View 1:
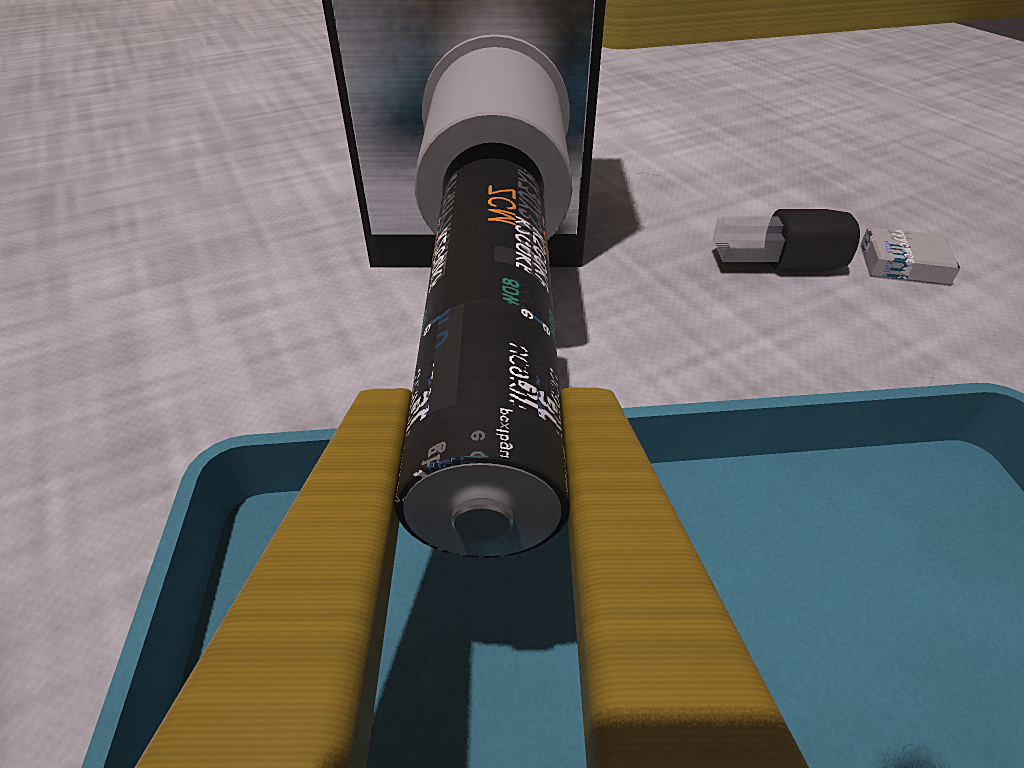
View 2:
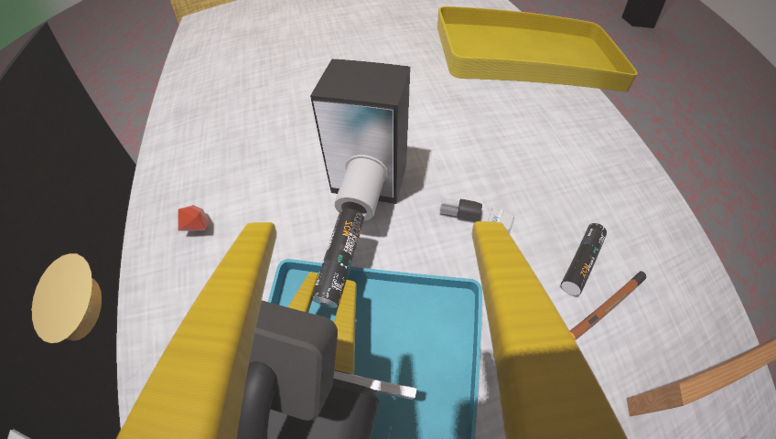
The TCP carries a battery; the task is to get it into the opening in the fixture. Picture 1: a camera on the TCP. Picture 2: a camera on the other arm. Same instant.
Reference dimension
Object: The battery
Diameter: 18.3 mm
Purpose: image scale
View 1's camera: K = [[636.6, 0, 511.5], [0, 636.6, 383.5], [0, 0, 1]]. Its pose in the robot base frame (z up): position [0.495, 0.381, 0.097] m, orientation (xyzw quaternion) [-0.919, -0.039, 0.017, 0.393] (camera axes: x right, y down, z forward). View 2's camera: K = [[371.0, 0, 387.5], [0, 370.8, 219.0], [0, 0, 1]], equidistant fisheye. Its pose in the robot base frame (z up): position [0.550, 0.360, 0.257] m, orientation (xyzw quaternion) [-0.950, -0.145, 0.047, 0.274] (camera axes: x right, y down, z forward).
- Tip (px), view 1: [493, 206]
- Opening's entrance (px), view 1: [493, 192]
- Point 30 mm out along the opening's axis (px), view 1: [490, 287]
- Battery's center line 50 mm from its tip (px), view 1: [486, 410]
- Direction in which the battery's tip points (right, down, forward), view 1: [0.00, -0.69, 0.72]
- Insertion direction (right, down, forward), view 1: [0.00, -0.69, 0.72]
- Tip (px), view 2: [352, 215]
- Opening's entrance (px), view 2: [353, 209]
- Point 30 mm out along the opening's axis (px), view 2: [342, 246]
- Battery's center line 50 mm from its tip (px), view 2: [331, 280]
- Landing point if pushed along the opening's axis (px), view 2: [353, 209]
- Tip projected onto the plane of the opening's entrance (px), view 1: [493, 193]
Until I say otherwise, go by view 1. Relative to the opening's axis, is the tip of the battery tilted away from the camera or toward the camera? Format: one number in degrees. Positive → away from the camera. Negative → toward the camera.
0
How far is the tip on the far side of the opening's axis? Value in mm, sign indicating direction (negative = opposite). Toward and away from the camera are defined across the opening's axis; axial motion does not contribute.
0.2
